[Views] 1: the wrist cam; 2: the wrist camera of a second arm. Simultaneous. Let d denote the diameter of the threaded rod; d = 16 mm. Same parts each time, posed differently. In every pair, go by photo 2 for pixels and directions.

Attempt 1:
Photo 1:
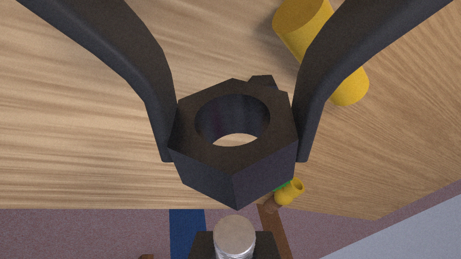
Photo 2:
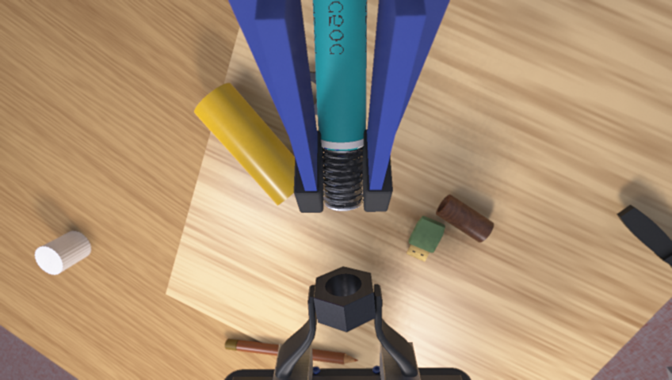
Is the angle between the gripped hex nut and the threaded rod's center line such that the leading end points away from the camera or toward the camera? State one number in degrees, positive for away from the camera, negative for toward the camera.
1
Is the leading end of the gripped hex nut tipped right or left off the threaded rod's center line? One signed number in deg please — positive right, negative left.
-5
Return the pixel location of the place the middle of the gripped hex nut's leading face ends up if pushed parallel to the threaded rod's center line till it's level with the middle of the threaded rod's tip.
[341, 200]

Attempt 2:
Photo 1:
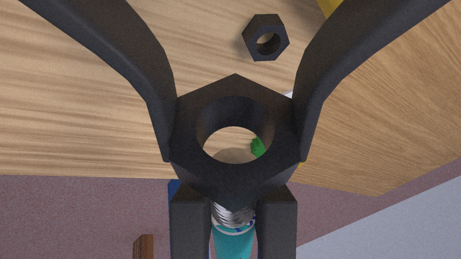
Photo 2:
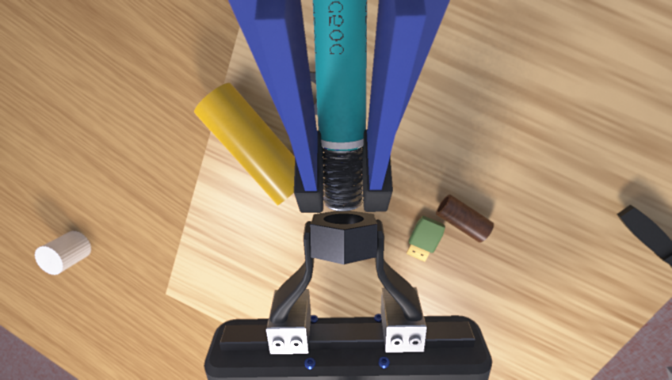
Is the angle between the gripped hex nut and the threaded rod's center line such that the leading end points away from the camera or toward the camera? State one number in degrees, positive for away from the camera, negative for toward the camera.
12
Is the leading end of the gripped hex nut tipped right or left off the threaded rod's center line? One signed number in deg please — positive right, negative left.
1
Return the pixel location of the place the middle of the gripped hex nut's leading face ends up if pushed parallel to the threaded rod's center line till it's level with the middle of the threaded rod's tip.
[343, 202]

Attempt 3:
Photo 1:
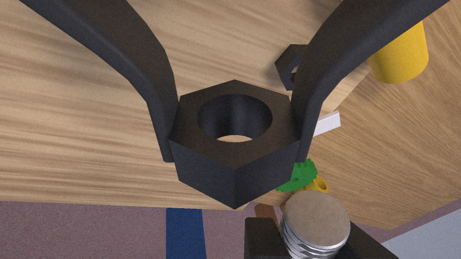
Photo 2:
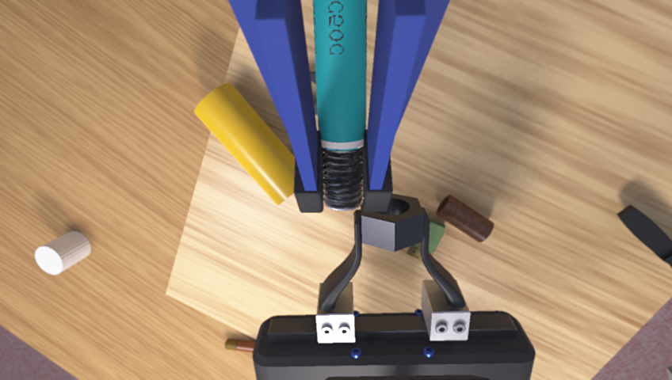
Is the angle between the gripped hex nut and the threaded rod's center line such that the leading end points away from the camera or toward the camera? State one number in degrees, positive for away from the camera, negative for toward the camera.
0
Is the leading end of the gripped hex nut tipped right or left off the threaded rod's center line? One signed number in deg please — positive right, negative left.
-1
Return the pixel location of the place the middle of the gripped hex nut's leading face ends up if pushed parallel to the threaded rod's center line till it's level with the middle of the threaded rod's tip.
[391, 190]

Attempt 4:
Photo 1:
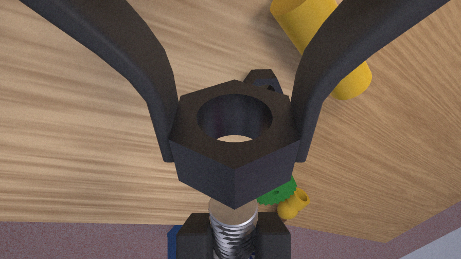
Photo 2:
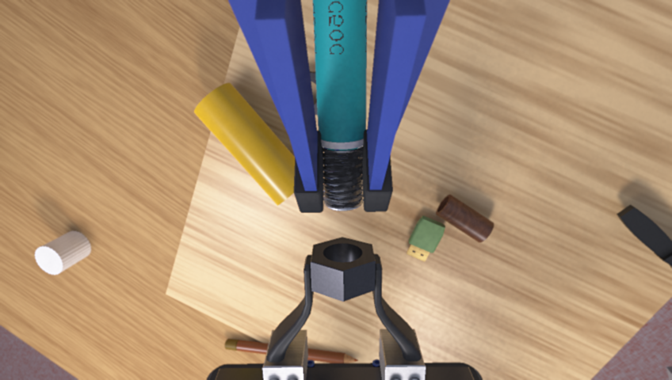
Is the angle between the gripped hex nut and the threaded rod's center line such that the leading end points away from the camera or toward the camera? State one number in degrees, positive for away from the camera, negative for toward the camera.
4
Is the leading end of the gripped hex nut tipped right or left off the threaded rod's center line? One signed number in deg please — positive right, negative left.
1
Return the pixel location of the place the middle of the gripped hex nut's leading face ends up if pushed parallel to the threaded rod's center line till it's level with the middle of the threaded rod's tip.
[341, 204]

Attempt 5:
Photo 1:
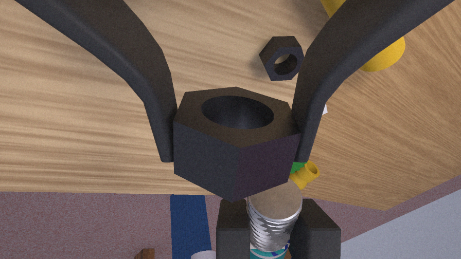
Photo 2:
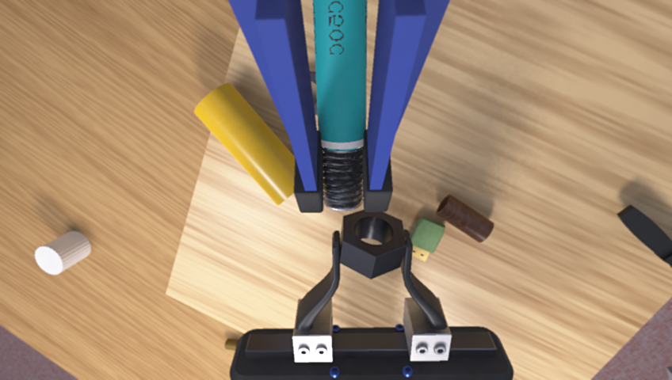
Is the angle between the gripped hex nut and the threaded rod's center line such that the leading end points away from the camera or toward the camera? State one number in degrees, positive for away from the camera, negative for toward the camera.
-15
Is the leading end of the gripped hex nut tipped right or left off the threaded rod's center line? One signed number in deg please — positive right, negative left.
7
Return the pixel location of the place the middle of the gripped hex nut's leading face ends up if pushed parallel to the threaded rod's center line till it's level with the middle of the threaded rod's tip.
[374, 199]
